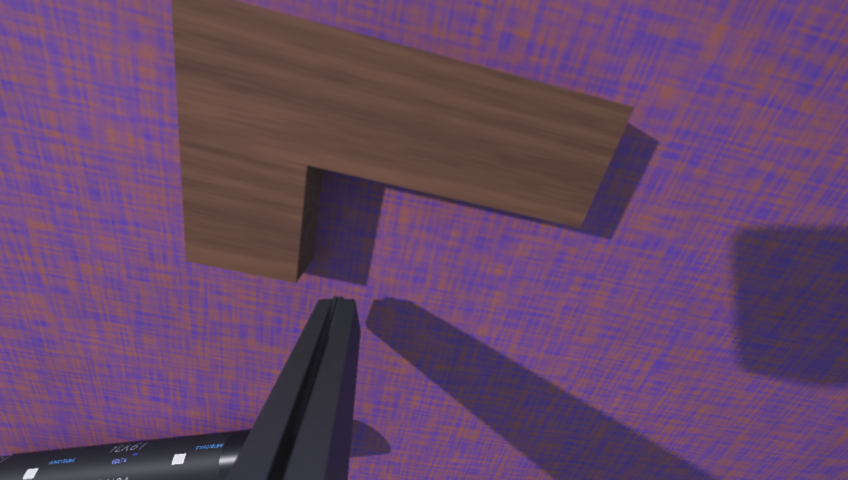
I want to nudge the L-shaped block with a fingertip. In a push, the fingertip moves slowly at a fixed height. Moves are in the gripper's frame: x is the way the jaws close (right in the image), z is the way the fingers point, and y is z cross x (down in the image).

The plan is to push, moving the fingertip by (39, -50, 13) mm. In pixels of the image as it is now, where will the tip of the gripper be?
(491, 125)

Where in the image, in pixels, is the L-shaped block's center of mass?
(364, 143)

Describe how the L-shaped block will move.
It slides, and turns counterclockwise by about 25° (seen from above).
